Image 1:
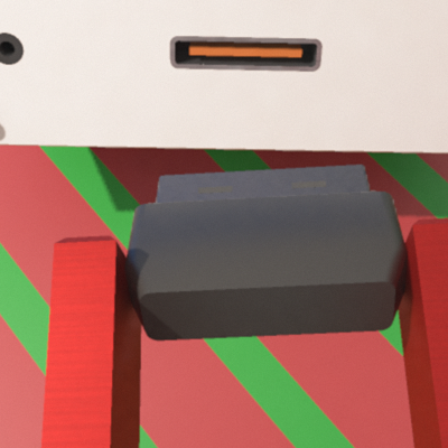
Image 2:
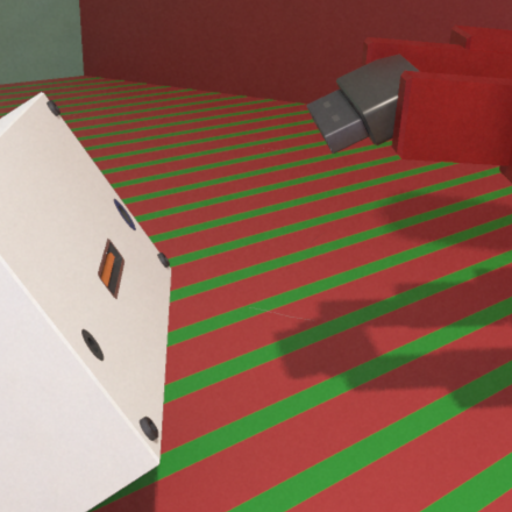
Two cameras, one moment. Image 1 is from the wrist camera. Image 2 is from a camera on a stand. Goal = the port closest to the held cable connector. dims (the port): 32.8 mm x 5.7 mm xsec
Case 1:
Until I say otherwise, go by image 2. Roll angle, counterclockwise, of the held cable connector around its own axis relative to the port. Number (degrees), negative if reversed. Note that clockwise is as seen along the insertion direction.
5
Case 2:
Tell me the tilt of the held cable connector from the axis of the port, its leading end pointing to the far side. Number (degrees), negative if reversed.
-1
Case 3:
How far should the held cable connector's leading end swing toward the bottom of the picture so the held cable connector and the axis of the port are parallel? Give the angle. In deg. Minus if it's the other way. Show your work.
Leading end at [318, 128]
20 mm back along its center line: [388, 94]
If it were straight, that would be at [384, 86]
The difference has a component of 9.8 px toward the bottom of the picture
At about 3.91 px/mm, that's 9.8 / 3.91 = 2.5 mm
Its tail end leans asin(2.5 / 20) = 7° that way, so its leading end points toward the top of the picture
Answer: 7
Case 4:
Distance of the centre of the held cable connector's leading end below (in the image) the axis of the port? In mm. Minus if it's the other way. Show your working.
Leading end at [318, 128], port at [111, 267]
Gap along the axis ≈ 63.5 mm
Pushed straight in, it lands at [110, 263]
Its miss has a component of 4.0 px toward the top of the picture
Scale that way ≈ 3.93 px/mm
Offset = 4.0 / 3.93 = 1.0 mm
Answer: -1.0
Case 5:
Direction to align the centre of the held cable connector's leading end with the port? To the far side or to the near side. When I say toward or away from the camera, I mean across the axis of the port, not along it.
near side
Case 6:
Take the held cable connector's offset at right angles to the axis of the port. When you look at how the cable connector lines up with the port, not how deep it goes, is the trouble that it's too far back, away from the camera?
Yes
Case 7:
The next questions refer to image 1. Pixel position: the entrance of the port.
[245, 53]
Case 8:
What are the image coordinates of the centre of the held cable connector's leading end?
[261, 183]
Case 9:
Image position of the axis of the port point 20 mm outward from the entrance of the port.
[247, 85]
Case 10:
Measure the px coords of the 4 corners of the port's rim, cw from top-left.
[174, 40], [317, 43], [315, 66], [174, 64]
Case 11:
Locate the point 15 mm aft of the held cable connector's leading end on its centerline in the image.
[264, 244]
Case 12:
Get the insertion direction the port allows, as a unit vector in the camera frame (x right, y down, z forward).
[0.00, -0.48, 0.87]
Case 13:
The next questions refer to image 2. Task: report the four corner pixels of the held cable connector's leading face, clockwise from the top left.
[305, 104], [324, 135], [333, 155], [313, 121]
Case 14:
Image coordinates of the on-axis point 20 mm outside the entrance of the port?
[177, 224]
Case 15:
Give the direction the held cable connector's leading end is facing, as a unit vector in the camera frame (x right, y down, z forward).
[-0.90, 0.44, -0.03]
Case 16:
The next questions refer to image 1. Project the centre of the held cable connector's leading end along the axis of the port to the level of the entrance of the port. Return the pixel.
[251, 50]
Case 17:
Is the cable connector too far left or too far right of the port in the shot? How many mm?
Right, 1.3 mm
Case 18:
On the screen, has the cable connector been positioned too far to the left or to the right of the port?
It has been positioned too far to the right.
